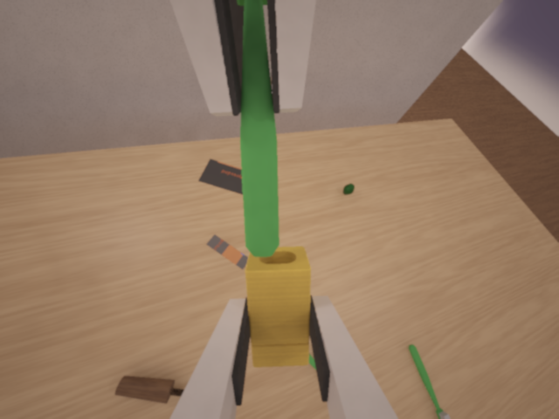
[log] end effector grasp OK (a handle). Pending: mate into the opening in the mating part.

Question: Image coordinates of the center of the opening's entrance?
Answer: (277, 257)
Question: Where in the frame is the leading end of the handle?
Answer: (262, 254)
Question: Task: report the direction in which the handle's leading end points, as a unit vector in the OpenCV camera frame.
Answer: [0.02, 0.98, 0.17]
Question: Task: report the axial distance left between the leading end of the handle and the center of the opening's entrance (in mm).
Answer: 3.6 mm
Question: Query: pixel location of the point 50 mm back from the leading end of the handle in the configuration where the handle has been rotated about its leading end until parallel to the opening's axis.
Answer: (255, 120)
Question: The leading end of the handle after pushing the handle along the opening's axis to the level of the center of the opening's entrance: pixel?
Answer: (263, 262)
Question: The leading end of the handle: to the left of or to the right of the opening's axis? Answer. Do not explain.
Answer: Left
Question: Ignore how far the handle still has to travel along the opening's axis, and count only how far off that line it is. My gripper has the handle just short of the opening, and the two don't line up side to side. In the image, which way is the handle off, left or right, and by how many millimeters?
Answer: Left, 6.2 mm
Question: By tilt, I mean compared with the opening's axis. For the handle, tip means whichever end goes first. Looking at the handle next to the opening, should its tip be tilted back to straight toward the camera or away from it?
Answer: Its tip should be tilted back away from the camera.
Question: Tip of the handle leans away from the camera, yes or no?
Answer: No
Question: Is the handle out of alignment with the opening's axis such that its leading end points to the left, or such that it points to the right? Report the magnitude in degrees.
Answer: Left, 1°
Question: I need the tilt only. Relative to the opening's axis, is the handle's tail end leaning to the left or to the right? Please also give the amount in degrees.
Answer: Right, 1°
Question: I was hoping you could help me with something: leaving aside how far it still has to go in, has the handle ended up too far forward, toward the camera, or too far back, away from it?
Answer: forward
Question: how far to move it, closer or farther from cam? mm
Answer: farther, 3.6 mm
